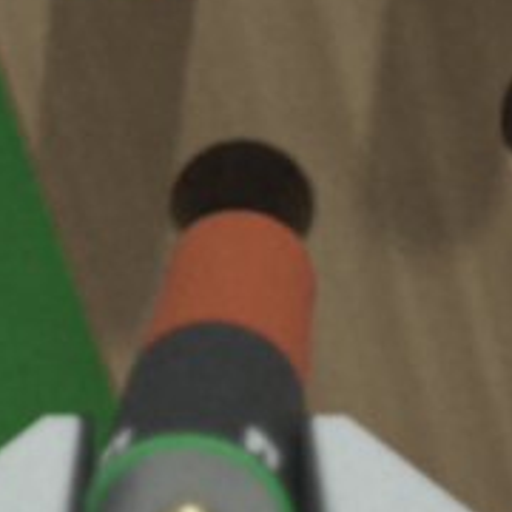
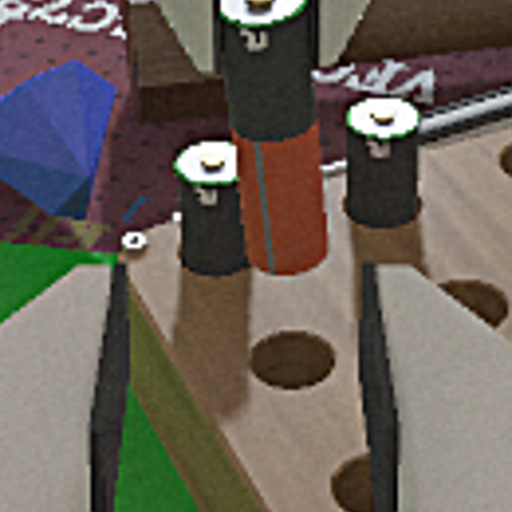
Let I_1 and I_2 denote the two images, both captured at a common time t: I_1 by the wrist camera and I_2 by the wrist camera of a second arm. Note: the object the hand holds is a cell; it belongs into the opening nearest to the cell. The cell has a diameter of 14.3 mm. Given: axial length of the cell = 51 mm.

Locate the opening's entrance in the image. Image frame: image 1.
[241, 212]

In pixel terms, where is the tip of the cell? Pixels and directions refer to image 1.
[239, 283]

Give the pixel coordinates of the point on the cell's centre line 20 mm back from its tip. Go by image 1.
[222, 365]

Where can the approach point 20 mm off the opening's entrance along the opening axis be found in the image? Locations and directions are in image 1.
[240, 277]

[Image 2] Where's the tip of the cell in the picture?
[288, 252]

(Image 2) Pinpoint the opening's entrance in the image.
[292, 359]

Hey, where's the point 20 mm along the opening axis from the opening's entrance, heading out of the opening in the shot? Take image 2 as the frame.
[289, 272]

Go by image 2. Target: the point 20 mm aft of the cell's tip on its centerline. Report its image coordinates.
[277, 157]

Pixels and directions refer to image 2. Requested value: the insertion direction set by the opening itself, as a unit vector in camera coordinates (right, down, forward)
[0.04, 0.79, 0.61]

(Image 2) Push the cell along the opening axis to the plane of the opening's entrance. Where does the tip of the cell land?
[291, 356]

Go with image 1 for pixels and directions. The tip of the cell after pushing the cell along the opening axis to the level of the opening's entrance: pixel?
[240, 205]

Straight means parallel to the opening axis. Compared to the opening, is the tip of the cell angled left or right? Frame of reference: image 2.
Right.

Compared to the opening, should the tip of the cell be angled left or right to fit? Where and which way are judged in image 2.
Left.
